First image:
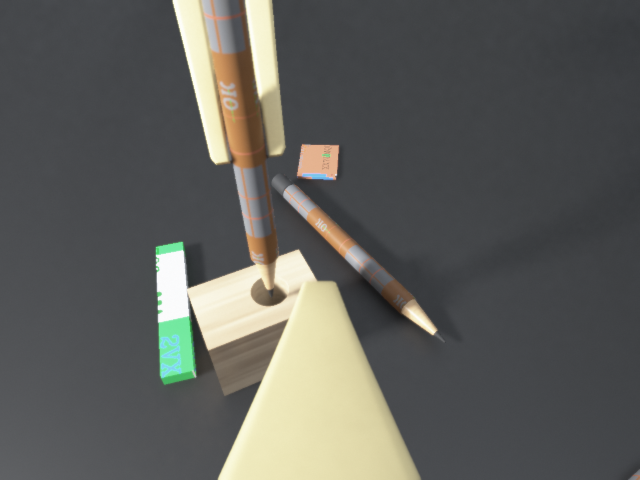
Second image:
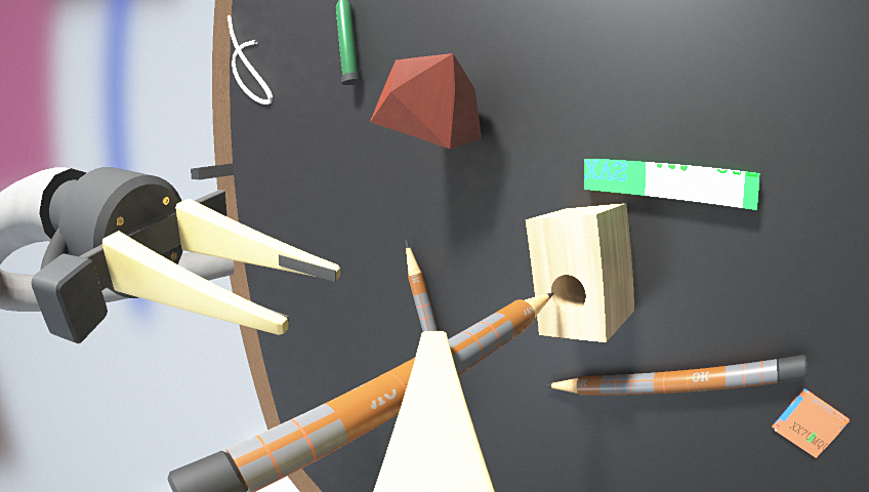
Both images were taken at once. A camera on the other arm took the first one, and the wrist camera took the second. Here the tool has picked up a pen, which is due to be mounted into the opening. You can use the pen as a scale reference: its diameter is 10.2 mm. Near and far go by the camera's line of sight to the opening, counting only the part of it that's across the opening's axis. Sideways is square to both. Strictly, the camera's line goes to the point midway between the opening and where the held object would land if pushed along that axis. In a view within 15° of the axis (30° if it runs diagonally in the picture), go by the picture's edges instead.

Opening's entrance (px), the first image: (269, 290)
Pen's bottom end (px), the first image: (271, 296)
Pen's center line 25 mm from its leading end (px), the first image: (264, 252)
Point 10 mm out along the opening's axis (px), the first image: (267, 274)
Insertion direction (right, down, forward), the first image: [0.02, 0.68, 0.73]
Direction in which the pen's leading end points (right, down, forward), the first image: [0.03, 0.71, 0.71]
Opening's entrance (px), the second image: (568, 293)
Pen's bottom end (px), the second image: (552, 293)
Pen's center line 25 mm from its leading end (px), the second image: (520, 314)
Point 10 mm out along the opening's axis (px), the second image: (556, 301)
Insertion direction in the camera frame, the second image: [0.71, -0.20, 0.68]
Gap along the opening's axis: 3 mm
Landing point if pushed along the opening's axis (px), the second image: (556, 291)
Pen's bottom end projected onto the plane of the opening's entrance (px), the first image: (272, 300)

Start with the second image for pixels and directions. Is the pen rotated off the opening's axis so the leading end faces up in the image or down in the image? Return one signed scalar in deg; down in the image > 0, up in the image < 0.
-1

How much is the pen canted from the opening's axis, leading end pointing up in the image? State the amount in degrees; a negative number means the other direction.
+1

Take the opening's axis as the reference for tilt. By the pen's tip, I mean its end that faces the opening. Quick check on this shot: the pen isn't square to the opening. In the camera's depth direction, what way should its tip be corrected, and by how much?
Toward the camera, 2°

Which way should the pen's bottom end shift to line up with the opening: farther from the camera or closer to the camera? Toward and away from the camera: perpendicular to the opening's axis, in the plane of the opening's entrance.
Closer

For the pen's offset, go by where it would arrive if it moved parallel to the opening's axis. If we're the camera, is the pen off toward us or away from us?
away from us
